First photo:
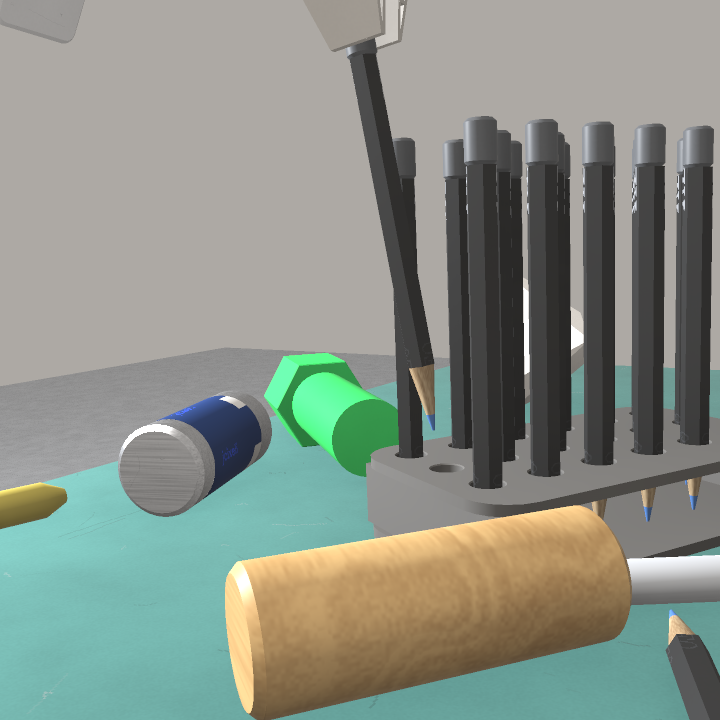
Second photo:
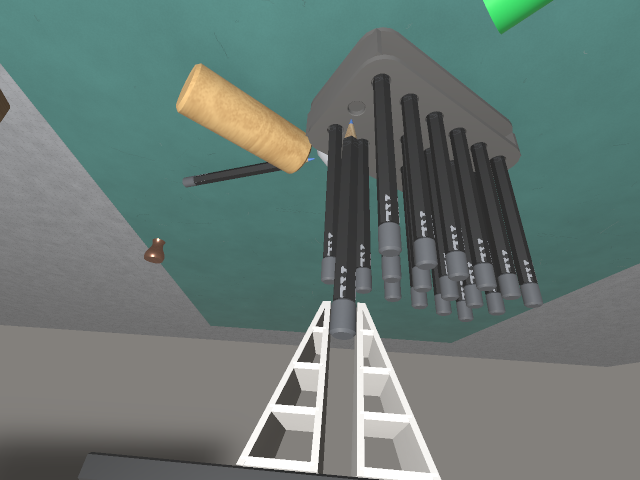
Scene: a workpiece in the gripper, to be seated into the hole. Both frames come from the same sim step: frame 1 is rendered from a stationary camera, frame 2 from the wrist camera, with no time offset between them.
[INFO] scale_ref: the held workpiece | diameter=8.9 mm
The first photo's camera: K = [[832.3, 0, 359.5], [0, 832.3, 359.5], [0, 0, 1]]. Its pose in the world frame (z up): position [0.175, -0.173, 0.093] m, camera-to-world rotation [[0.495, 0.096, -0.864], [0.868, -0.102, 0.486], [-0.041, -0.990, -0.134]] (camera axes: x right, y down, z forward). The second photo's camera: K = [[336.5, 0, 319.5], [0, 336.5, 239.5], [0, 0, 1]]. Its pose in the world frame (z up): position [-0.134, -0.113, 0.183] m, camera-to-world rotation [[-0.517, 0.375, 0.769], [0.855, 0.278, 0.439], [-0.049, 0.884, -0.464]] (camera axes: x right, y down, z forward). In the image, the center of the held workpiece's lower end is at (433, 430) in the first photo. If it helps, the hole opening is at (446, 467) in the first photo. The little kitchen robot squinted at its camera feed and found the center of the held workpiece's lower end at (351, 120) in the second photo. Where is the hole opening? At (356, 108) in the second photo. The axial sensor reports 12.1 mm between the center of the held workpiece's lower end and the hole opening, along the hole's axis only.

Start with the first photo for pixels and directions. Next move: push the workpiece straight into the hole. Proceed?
Not yet. Tilt the workpiece's rear end 9 deg right and 2 deg toward the camera, pivoting on its leading end. Move the workpiece 3.6 mm right and 1.8 mm away from the camera. Then slide it straight in.
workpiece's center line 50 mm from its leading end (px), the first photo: (402, 264)
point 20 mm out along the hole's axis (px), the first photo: (444, 402)
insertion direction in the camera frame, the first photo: [0.04, 0.99, 0.13]
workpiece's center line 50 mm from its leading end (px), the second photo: (348, 183)
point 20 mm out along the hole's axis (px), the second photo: (356, 134)
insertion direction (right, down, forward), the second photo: [0.05, -0.88, 0.46]
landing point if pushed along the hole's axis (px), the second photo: (351, 104)
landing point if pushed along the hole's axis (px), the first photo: (434, 469)
